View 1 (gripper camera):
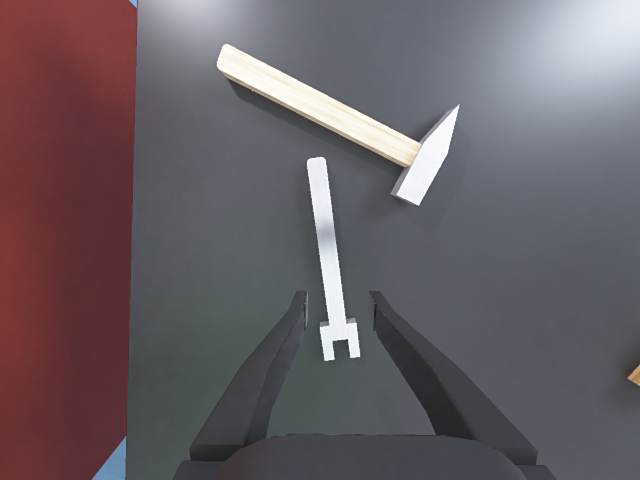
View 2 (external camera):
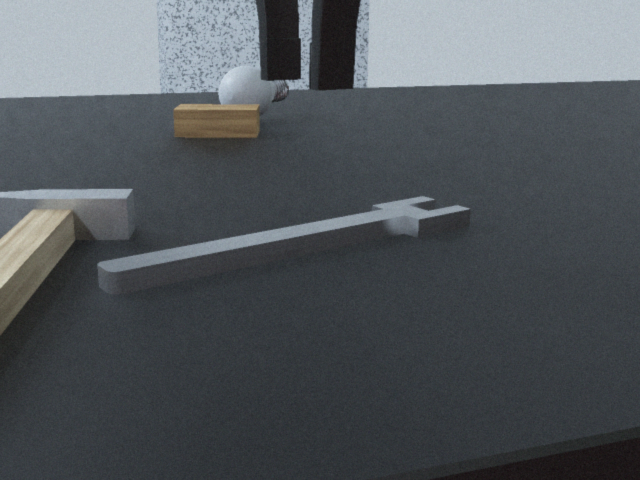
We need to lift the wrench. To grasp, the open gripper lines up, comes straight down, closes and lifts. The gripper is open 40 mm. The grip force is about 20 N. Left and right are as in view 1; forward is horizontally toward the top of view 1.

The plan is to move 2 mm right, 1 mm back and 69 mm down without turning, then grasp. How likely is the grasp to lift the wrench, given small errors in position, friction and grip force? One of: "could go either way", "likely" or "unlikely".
likely

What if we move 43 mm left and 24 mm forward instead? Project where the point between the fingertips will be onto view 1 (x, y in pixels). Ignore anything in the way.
(271, 267)

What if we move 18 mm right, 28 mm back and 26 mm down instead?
(359, 321)

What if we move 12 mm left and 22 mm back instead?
(320, 332)

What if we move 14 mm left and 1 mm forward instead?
(317, 301)

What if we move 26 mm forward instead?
(338, 264)

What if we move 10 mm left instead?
(323, 303)

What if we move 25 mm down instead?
(336, 288)

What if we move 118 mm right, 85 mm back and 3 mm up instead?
(502, 416)
